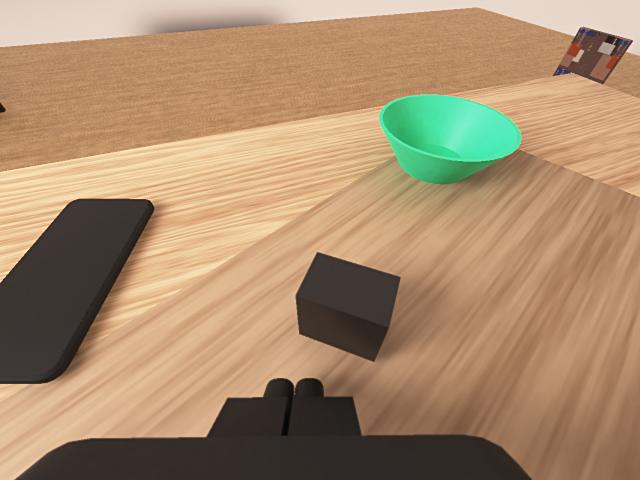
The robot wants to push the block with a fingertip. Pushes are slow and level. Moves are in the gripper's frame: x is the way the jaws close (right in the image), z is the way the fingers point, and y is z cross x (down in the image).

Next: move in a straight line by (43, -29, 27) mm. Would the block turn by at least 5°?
Yes.
